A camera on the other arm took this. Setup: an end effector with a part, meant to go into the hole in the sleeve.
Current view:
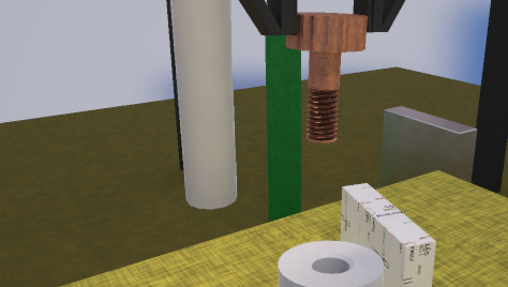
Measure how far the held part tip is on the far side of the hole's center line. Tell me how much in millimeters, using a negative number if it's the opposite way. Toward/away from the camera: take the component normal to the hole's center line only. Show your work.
Tip at (321, 139), hole at (330, 262)
Gap along the axis ≈ 22.4 mm
Pushed straight in, it lands at (320, 247)
Its miss has a component of 15.5 px further from the camera
Scale that way ≈ 2.29 px/mm
Offset = 15.5 / 2.29 = 6.8 mm
Answer: 6.8

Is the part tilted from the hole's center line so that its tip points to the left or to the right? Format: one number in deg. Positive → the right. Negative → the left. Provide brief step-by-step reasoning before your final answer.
Tip at (321, 139)
20 mm back along its center line: (326, 32)
If it were straight, that would be at (322, 31)
The difference has a component of 3.9 px to the right
At about 5.56 px/mm, that's 3.9 / 5.56 = 0.7 mm
Its tail end leans asin(0.7 / 20) = 2° that way, so its tip points to the left
Answer: -2
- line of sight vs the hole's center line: 63°
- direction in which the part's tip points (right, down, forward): [-0.03, 0.95, 0.30]
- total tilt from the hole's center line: 3°
